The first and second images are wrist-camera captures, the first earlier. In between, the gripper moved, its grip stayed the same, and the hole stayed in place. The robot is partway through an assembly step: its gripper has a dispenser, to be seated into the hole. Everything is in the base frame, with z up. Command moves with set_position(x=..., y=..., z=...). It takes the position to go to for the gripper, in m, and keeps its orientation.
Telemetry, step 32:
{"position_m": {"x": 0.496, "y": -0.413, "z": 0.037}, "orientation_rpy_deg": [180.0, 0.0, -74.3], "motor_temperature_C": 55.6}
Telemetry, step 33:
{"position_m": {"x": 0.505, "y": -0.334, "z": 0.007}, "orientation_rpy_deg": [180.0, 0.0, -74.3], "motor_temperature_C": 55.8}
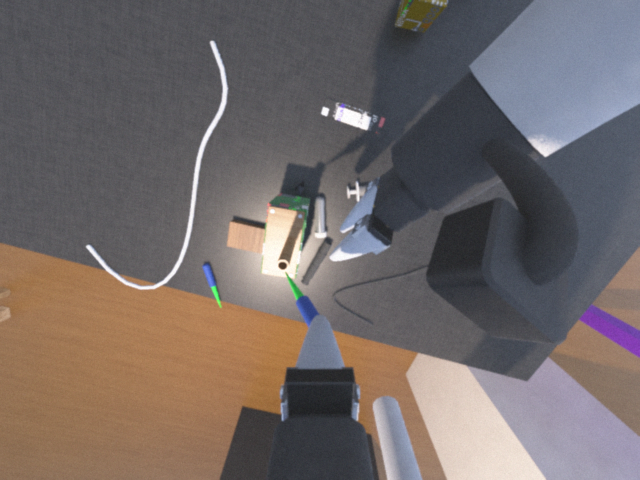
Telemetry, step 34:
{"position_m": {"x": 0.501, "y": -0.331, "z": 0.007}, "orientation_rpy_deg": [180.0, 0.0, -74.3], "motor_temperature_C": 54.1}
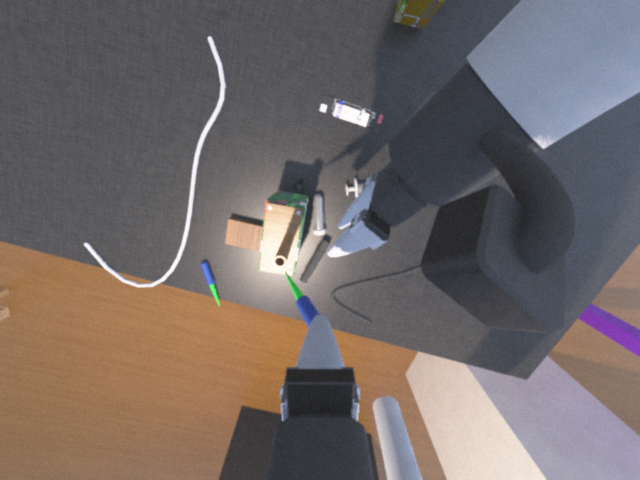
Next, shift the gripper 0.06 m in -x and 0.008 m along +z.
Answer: set_position(x=0.441, y=-0.331, z=0.015)
